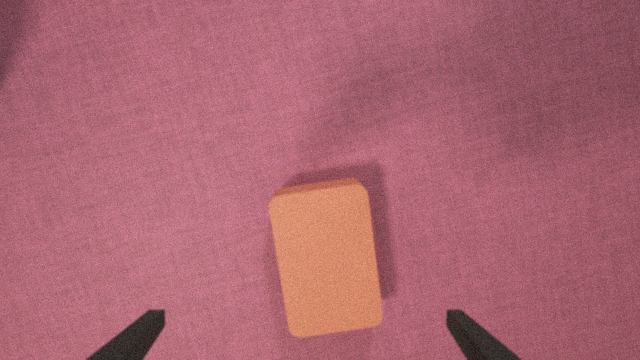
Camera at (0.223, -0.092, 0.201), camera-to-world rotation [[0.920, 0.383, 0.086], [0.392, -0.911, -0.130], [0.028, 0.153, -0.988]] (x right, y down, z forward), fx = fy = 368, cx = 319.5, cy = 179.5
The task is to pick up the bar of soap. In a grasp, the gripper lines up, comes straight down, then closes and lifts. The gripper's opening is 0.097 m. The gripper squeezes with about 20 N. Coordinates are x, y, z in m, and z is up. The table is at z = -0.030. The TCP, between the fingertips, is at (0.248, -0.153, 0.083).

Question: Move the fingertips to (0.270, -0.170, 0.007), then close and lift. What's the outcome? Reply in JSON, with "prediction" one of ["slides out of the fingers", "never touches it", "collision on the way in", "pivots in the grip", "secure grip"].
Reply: {"prediction": "never touches it"}

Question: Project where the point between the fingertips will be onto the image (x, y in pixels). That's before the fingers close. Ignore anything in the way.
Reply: (332, 286)

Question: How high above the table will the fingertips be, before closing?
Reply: 0.037 m
